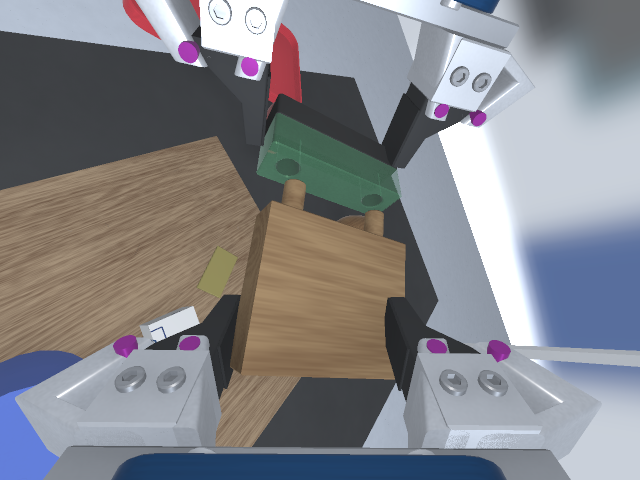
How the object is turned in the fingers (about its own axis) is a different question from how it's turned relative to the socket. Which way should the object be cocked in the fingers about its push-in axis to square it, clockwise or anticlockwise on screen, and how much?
anticlockwise, 29°

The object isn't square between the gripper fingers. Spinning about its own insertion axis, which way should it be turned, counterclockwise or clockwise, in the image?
counterclockwise

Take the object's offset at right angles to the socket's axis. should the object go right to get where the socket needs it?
no

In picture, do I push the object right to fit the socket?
No

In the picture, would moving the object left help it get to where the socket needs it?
Yes

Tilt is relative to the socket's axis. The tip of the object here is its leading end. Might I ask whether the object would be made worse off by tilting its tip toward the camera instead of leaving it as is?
Yes

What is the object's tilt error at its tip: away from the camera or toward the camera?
The tip is off by 10° toward the camera.

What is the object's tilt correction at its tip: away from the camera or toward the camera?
The tip needs 10° away from the camera.

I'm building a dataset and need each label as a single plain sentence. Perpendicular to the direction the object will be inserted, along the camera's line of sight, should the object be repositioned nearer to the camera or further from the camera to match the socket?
It should be repositioned nearer to the camera.

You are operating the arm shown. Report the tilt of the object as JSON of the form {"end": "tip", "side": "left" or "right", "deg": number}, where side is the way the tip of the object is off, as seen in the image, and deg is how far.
{"end": "tip", "side": "right", "deg": 6}
